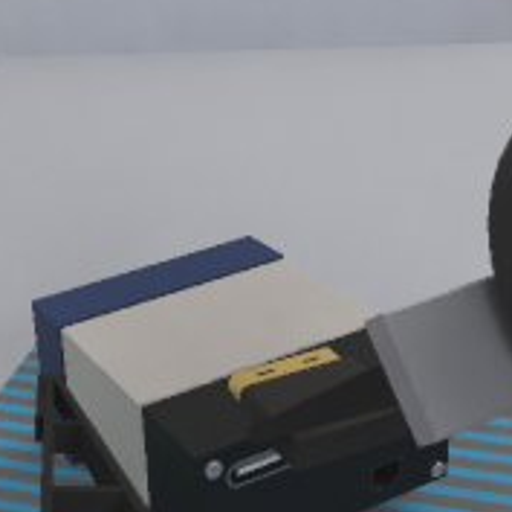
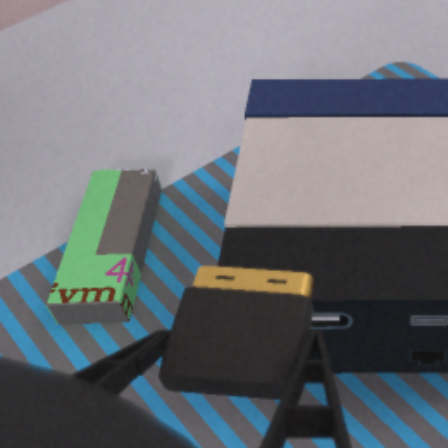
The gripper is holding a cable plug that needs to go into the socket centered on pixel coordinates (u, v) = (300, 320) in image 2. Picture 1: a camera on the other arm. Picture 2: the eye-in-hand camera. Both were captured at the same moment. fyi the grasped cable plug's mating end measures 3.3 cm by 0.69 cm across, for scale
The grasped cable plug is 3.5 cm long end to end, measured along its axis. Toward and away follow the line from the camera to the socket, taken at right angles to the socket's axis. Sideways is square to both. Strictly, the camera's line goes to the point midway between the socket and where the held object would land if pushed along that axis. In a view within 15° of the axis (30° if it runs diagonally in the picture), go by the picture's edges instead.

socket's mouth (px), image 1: [275, 460]
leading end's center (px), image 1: [280, 369]
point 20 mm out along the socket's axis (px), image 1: [315, 494]
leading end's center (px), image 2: [255, 275]
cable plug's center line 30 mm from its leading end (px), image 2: [231, 370]
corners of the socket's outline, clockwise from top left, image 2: [249, 315], [348, 314], [349, 326], [253, 327]
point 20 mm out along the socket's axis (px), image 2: [295, 372]
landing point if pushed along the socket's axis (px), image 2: [261, 239]
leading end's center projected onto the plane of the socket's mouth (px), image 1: [252, 349]
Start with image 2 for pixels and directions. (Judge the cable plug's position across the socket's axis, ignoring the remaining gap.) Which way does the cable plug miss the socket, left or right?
left
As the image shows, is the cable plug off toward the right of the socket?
No
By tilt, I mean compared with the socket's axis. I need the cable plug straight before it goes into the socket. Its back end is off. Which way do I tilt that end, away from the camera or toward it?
Toward the camera.
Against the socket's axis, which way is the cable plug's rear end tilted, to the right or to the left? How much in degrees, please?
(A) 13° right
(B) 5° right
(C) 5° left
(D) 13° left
C
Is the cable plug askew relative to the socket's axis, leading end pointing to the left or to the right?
right
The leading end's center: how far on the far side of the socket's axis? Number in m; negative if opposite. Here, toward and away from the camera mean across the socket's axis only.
-0.0398
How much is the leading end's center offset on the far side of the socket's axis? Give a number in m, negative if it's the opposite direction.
-0.0398
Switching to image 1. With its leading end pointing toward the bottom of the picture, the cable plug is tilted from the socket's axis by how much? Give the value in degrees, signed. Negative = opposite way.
-6
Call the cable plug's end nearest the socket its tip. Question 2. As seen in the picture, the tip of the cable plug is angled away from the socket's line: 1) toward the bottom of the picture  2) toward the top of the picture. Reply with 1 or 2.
2
